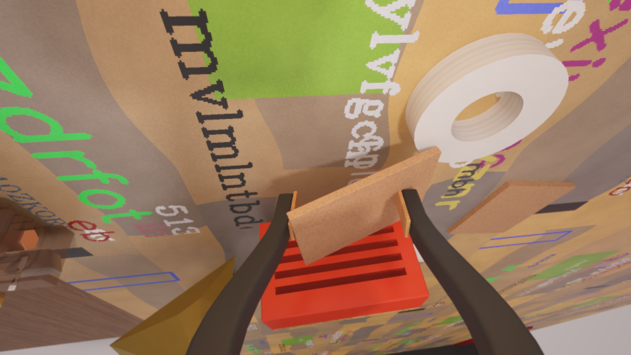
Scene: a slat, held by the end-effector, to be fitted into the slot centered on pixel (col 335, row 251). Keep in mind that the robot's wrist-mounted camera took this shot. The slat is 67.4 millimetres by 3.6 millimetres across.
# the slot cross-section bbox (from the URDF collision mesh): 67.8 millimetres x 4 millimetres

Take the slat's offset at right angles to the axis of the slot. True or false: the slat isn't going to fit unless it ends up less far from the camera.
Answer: True

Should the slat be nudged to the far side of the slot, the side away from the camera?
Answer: No

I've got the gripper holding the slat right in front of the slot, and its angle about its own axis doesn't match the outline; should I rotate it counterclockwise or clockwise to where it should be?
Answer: Rotate it 17.5° clockwise.

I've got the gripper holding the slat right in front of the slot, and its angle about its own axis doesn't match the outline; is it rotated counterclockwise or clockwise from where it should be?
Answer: It's rotated 17.5° counterclockwise from where it should be.

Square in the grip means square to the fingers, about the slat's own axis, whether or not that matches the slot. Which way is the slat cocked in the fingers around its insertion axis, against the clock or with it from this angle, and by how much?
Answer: Against the clock, 25.4°

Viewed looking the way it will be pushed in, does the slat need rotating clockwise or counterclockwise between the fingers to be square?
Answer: clockwise

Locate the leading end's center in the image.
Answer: (362, 234)

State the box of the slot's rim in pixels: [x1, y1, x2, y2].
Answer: [273, 238, 398, 264]

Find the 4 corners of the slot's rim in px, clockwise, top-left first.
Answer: (273, 257), (396, 238), (398, 245), (274, 264)

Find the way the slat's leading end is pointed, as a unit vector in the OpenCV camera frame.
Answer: [0.09, 0.56, 0.83]

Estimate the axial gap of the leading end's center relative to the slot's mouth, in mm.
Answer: 7

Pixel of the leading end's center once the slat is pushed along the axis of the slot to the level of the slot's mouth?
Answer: (361, 239)

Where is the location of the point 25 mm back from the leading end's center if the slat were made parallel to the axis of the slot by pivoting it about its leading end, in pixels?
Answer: (364, 213)
